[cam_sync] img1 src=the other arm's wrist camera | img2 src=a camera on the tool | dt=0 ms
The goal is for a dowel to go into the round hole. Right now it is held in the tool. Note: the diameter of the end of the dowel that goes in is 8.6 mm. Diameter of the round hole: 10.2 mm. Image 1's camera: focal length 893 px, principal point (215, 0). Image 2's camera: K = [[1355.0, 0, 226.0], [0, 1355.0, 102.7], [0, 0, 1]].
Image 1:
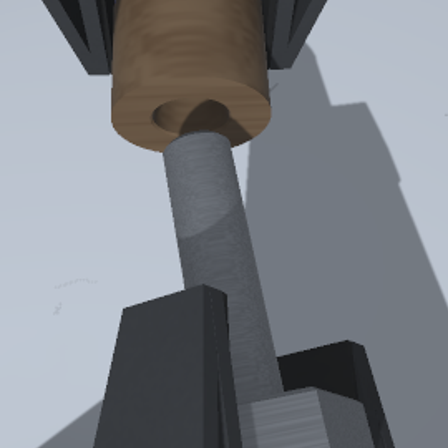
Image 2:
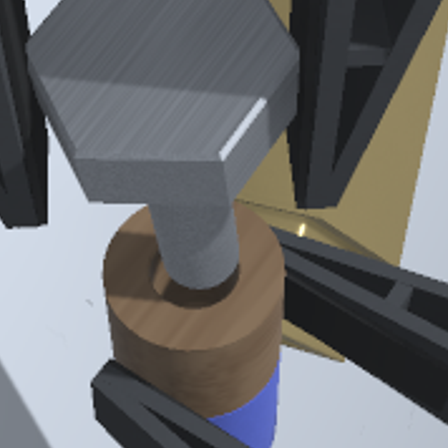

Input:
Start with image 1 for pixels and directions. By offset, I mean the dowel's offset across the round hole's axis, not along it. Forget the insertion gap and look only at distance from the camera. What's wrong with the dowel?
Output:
Too close to the camera.
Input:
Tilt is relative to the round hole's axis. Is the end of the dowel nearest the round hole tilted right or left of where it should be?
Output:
left
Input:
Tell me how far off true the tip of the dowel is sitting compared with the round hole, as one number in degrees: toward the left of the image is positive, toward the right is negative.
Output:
8.0°
